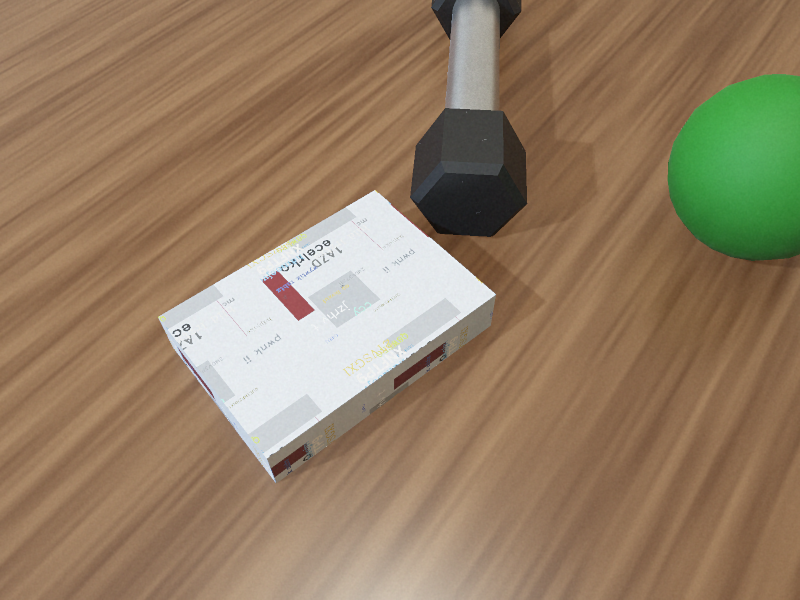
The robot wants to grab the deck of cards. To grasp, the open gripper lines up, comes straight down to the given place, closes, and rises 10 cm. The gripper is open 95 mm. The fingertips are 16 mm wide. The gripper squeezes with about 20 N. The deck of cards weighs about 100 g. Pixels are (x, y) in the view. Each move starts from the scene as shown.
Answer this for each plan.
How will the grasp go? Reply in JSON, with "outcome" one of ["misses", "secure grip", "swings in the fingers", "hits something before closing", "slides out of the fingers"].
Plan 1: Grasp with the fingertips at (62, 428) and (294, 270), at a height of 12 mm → {"outcome": "hits something before closing"}
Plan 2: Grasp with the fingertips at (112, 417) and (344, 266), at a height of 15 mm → {"outcome": "hits something before closing"}
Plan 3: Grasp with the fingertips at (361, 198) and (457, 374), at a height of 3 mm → {"outcome": "secure grip"}
